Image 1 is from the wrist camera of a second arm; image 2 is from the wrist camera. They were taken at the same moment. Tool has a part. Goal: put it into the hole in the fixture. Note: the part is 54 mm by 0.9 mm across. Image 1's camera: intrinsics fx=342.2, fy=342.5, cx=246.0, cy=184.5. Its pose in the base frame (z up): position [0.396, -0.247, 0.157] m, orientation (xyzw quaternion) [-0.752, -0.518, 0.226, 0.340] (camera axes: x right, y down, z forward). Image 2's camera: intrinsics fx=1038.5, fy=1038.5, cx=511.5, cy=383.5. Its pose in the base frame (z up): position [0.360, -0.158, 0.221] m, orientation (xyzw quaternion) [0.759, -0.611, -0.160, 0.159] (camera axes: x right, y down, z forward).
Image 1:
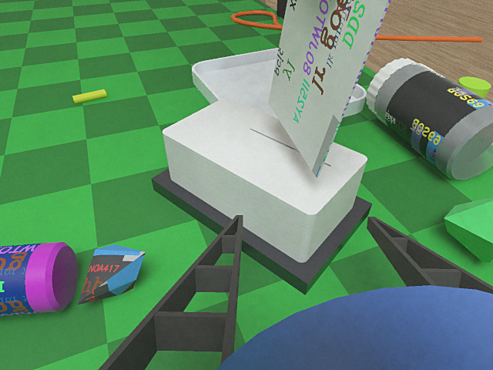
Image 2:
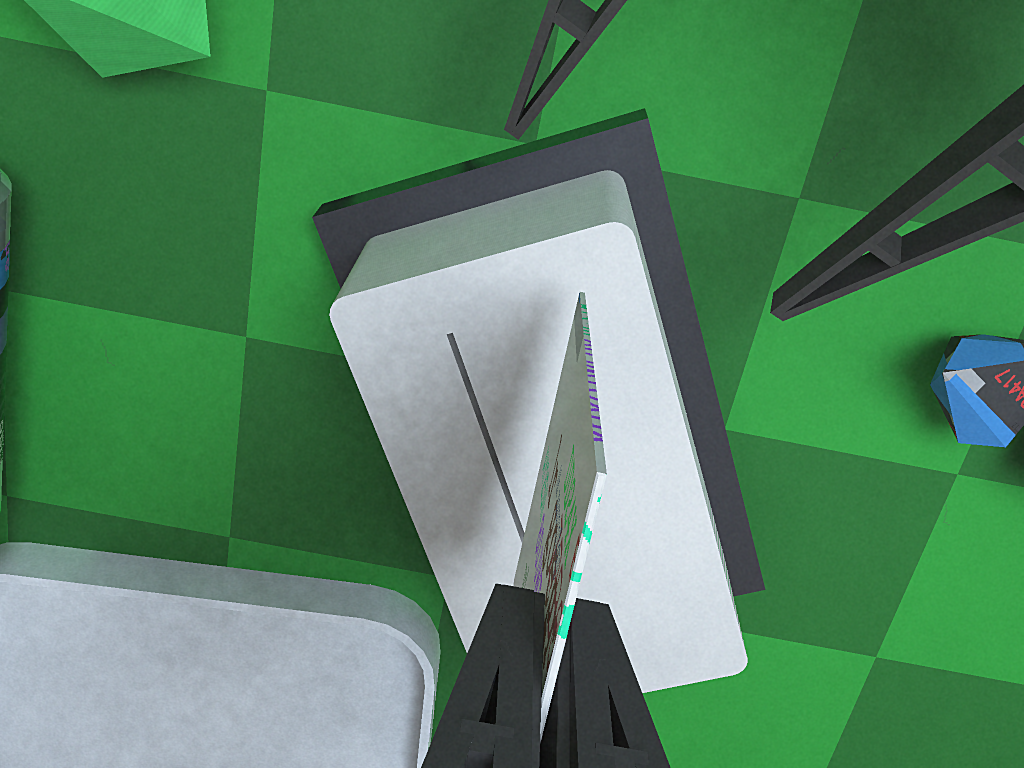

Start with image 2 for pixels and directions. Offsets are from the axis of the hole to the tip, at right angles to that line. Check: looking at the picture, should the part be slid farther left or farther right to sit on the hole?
Farther left

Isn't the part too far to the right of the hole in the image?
Yes

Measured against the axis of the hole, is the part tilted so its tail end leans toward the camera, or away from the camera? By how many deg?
Toward, 10 deg

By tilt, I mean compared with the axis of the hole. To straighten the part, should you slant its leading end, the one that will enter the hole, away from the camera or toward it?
toward

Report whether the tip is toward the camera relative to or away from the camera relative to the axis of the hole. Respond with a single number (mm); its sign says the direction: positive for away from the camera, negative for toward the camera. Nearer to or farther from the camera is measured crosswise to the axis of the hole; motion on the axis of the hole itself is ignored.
-14.1

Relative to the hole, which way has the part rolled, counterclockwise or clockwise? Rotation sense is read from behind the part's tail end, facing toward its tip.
Clockwise

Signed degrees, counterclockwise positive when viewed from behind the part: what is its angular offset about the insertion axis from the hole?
-28

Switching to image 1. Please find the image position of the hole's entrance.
(287, 146)

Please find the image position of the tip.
(290, 137)

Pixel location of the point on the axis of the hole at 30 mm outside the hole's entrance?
(293, 96)

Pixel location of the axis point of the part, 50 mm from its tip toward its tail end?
(318, 38)

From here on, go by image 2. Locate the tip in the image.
(548, 441)

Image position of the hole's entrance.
(494, 456)

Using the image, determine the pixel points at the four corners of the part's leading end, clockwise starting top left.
(577, 299), (583, 300), (520, 573), (515, 572)

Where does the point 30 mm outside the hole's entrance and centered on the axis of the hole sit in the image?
(482, 545)

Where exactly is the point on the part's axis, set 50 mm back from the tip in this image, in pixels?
(543, 568)

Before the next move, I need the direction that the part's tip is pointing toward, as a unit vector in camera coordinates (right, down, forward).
[0.05, -0.27, 0.96]

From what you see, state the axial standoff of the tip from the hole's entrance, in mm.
17.3 mm

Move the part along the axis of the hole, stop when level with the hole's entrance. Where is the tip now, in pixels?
(549, 396)

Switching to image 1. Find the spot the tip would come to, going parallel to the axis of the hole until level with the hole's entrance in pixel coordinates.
(287, 165)
